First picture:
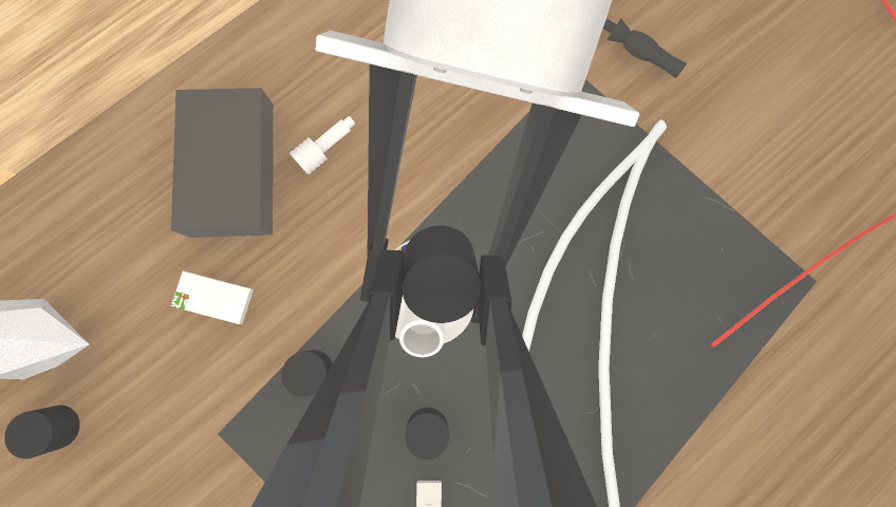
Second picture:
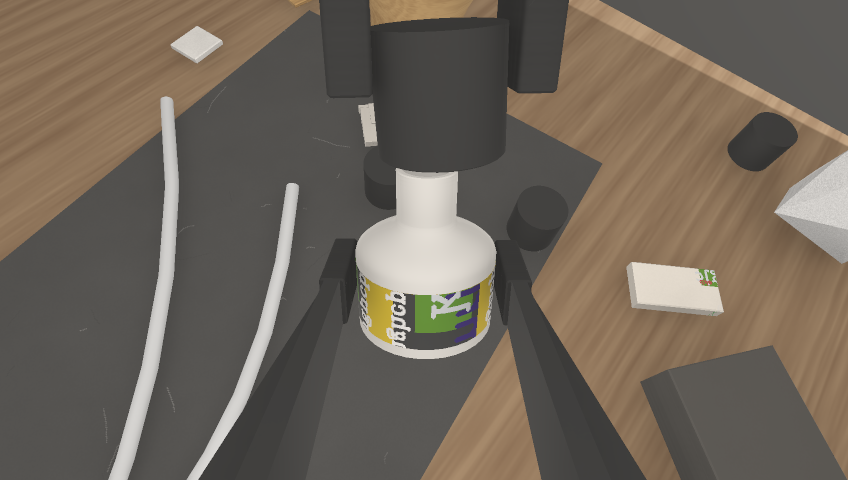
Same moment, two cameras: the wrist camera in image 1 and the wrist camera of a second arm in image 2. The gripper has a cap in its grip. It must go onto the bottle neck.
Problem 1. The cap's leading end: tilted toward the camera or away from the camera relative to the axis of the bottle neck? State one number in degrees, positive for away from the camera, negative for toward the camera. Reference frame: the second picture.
1
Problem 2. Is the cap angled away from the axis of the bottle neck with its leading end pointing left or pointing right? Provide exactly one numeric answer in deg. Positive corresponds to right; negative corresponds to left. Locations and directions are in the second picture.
4
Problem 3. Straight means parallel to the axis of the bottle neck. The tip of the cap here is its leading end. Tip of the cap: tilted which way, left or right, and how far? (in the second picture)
4° to the right
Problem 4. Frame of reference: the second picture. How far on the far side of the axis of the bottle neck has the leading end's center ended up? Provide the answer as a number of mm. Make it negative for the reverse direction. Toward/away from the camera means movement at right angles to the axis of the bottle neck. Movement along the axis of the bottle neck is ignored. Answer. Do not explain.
-53.4
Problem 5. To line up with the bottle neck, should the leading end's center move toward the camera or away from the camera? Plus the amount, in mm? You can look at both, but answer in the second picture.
Away, 53.4 mm
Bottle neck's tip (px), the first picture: [421, 339]
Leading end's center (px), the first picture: [439, 257]
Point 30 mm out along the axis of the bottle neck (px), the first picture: [417, 383]
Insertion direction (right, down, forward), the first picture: [0.01, -0.44, 0.90]
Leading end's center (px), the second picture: [441, 150]
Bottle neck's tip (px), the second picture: [426, 167]
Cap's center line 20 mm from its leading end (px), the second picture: [438, 45]
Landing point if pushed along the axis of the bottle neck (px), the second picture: [439, 248]
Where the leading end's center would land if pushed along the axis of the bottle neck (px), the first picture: [441, 232]
